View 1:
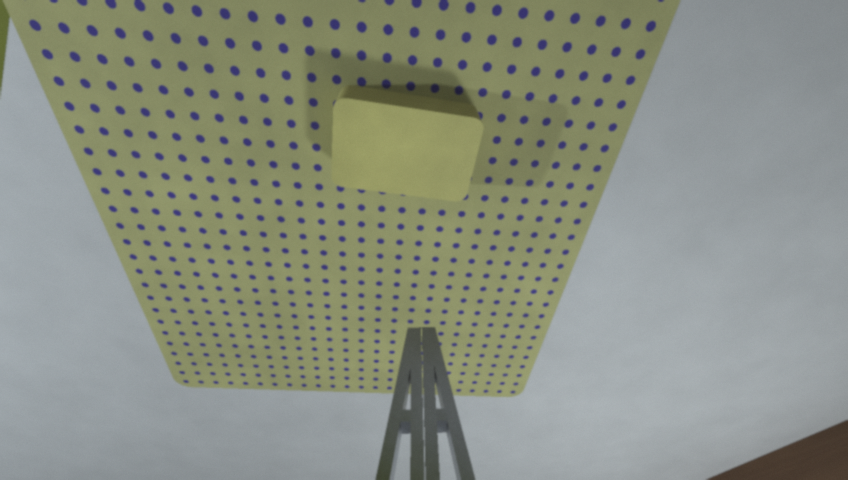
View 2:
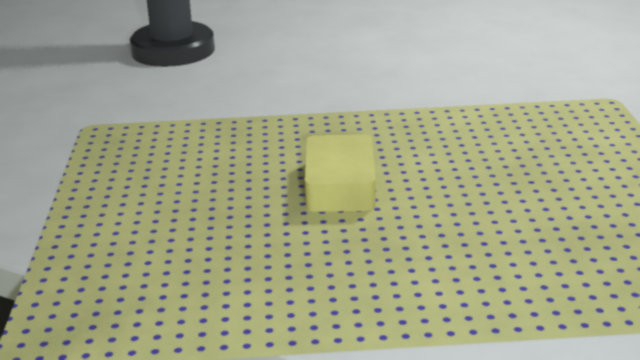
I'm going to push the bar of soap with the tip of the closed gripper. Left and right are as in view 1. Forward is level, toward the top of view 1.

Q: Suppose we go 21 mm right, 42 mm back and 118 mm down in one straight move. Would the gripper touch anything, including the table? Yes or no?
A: No
